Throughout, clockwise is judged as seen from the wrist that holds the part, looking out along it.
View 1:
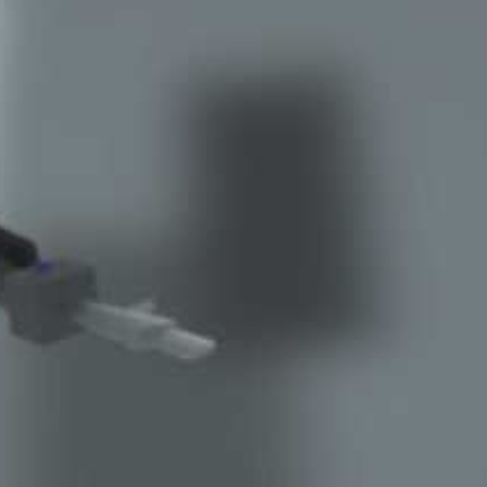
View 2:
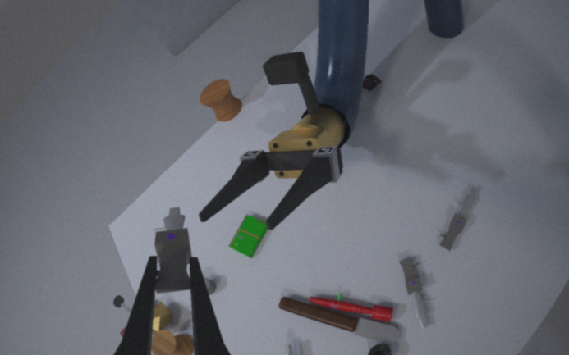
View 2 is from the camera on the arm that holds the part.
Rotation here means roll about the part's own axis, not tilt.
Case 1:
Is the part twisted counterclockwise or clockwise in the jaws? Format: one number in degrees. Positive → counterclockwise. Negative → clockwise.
10
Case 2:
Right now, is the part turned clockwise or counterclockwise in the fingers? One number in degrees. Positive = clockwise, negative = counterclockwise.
-10
